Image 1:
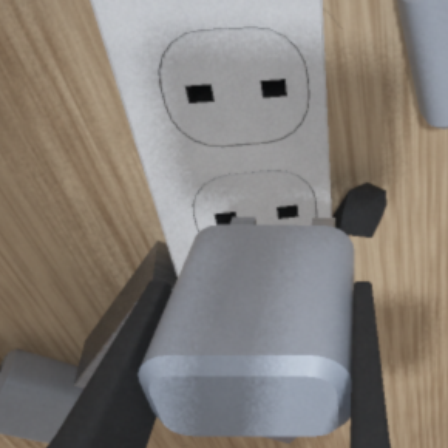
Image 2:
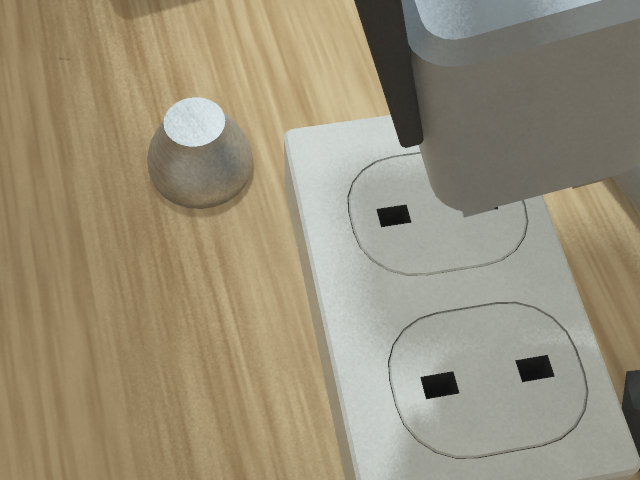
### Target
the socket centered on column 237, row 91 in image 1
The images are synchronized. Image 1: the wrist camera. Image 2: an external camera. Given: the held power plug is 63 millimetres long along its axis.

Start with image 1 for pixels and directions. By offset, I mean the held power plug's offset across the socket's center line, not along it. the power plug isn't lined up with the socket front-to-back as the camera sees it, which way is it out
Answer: back, away from the camera
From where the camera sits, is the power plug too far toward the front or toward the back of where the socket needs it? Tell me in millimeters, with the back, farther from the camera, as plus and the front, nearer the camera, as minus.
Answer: +22 mm
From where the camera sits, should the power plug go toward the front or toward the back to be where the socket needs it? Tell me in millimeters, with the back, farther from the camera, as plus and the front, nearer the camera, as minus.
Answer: -22 mm
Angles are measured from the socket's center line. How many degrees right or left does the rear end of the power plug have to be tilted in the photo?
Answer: 12.2° right.
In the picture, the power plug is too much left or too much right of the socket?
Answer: Too much right
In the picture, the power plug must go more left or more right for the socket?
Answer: More left
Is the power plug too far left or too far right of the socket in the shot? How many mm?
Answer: Right, 8 mm
